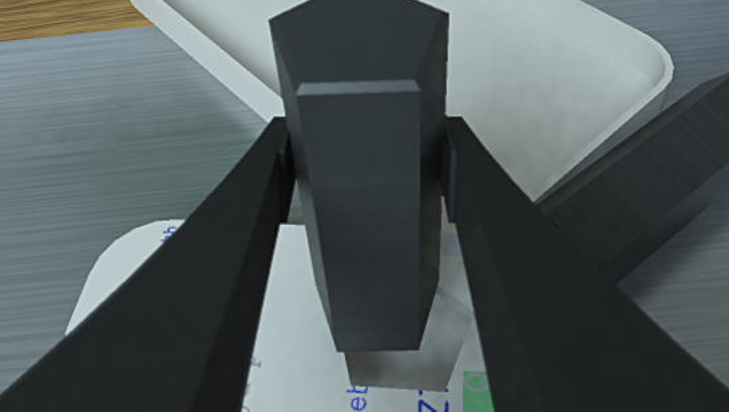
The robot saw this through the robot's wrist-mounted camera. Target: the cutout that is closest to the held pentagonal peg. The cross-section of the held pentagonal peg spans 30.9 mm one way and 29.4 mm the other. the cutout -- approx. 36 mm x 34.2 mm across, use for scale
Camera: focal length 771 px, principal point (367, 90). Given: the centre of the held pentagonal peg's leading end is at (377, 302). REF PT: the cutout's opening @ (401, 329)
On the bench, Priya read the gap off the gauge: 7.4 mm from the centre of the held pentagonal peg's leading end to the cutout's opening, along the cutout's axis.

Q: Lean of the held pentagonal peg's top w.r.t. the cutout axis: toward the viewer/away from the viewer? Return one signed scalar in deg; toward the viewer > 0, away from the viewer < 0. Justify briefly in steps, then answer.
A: Tip at (377, 302)
50 mm back along its center line: (368, 176)
If it were straight, that would be at (363, 172)
The difference has a component of 4.3 px toward the viewer
At about 3.86 px/mm, that's 4.3 / 3.86 = 1.1 mm
Its top leans asin(1.1 / 50) = 1° that way, so its tip points away from the viewer
Answer: +1

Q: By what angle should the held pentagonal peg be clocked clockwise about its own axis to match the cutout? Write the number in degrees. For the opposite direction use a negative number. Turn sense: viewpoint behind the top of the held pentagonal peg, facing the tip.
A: +6

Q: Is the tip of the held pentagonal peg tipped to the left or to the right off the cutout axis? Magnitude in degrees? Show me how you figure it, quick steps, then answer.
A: Tip at (377, 302)
50 mm back along its center line: (368, 176)
If it were straight, that would be at (363, 172)
The difference has a component of 4.5 px to the right
At about 5.0 px/mm, that's 4.5 / 5.0 = 0.9 mm
Its top leans asin(0.9 / 50) = 1° that way, so its tip points to the left
Answer: Left, 1 degree

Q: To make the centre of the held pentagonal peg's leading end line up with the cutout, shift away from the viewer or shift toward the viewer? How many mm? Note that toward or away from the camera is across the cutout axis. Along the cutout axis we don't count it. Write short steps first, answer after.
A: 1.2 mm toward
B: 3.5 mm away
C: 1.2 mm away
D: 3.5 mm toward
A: Tip at (377, 302), cutout at (401, 329)
Gap along the axis ≈ 7.4 mm
Pushed straight in, it lands at (379, 318)
Its miss has a component of 12.7 px away from the viewer
Scale that way ≈ 3.64 px/mm
Offset = 12.7 / 3.64 = 3.5 mm
Answer: D

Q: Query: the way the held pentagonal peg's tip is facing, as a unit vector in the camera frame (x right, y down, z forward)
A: [0.04, 0.70, 0.71]
